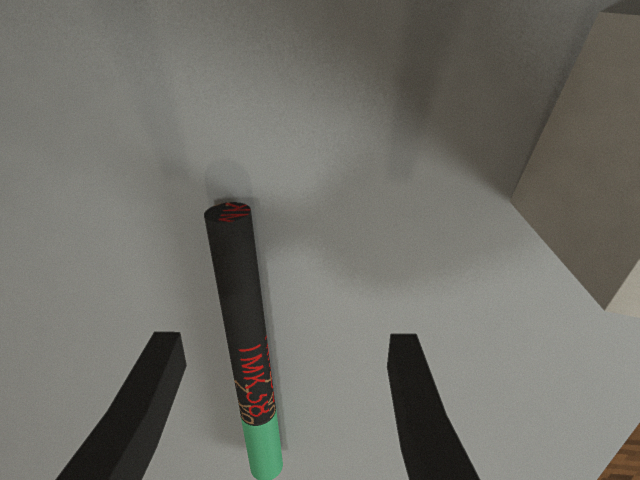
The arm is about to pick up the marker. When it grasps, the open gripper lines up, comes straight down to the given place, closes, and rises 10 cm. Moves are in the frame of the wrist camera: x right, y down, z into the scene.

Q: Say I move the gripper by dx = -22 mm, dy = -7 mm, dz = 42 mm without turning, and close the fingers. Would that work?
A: Yes

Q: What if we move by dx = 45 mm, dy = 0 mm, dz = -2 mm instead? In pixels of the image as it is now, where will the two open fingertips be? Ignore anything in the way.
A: (333, 351) and (542, 353)

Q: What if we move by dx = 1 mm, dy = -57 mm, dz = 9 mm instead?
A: (193, 166) and (385, 167)
